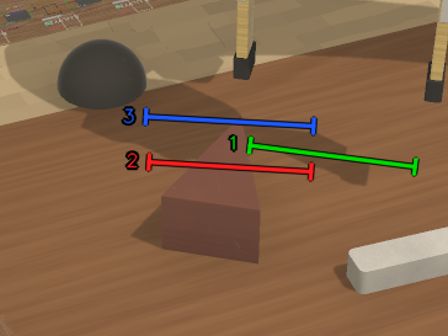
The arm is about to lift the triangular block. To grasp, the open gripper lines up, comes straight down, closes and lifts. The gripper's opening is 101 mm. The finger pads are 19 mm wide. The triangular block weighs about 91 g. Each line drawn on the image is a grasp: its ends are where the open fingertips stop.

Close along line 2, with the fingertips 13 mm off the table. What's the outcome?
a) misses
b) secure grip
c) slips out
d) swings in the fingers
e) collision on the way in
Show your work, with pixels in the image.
Open fingertips: (148, 162) and (311, 171)
Way in: clear.
The fingers overlap it by 27 mm from their tips.
Width at the pads: 17 mm
Once gripped, the pads press on it about 20° from head-on.
Weight: about 91 g
Center of mass: (220, 198), 40 mm horizontally from the middle of where it's gripped
The pads can hold that.
Answer: b
